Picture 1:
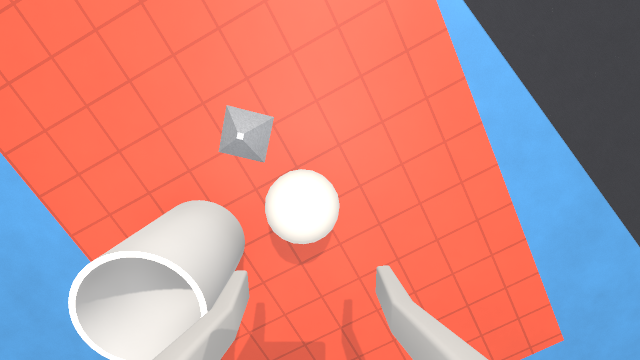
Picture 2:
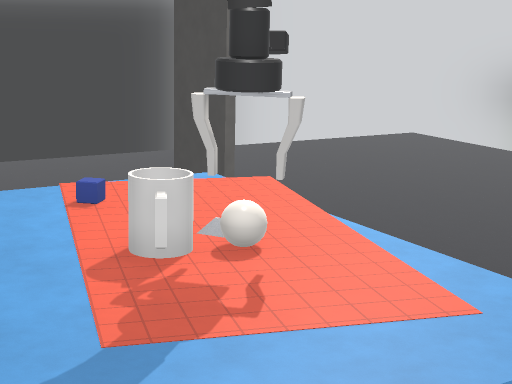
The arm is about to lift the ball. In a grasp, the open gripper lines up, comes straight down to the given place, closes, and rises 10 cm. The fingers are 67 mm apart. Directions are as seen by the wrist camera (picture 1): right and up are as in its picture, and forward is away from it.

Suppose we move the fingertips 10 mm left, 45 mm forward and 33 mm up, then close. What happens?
It's held firmly, and lifts cleanly.

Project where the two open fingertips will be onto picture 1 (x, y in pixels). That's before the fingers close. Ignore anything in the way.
[250, 210] and [347, 208]

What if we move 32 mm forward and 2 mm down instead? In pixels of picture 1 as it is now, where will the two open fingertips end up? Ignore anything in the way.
[261, 269] and [365, 265]

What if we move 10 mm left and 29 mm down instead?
[229, 341] and [357, 336]

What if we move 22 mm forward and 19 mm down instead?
[258, 303] and [368, 298]

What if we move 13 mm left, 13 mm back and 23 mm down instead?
[214, 343] and [354, 337]
